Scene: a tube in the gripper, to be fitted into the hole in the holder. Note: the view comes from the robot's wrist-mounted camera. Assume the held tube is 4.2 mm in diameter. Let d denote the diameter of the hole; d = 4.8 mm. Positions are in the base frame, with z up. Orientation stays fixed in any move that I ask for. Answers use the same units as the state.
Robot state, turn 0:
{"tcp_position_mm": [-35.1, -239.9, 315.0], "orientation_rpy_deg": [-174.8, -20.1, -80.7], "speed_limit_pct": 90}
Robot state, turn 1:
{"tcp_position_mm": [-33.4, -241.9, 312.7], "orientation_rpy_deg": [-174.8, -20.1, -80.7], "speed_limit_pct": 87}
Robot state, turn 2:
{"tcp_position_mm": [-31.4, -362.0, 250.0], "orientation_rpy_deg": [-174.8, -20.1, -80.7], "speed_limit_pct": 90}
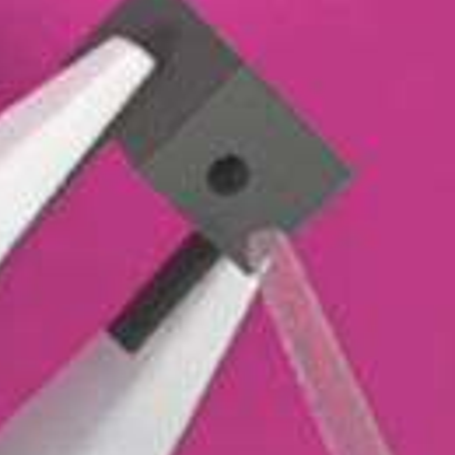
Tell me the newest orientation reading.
[-174.8, -20.1, -80.7]
